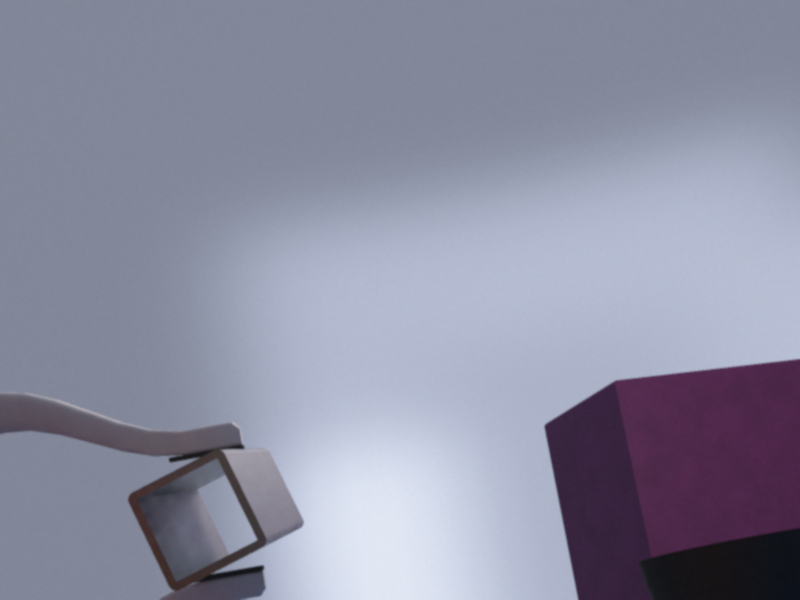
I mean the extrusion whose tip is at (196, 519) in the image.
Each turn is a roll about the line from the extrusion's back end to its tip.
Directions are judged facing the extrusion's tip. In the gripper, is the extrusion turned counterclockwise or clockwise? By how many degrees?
counterclockwise, 17.0°
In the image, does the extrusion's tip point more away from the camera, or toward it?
toward
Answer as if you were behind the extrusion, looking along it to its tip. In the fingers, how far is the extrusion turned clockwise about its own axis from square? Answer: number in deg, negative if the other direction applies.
+17.0
